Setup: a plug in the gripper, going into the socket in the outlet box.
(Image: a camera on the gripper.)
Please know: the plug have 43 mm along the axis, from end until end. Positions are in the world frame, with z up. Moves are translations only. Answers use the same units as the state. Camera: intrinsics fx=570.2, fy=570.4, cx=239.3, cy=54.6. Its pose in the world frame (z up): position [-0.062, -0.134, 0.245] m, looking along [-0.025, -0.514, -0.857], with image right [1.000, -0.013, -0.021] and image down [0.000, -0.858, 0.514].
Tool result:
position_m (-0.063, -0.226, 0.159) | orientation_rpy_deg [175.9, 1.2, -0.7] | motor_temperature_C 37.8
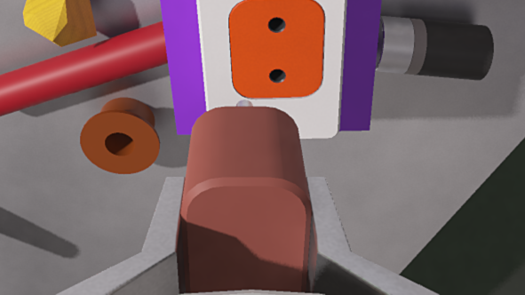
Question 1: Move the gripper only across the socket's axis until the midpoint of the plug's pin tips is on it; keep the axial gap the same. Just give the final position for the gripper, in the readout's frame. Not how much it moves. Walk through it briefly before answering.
Now at (-0.063, -0.226, 0.159)
Move by (0.010, 0.001, 0.000)
x: -0.063 + 0.010 = -0.053
y: -0.226 + 0.001 = -0.225
z: 0.159 + 0.000 = 0.159
Answer: (-0.053, -0.225, 0.159)
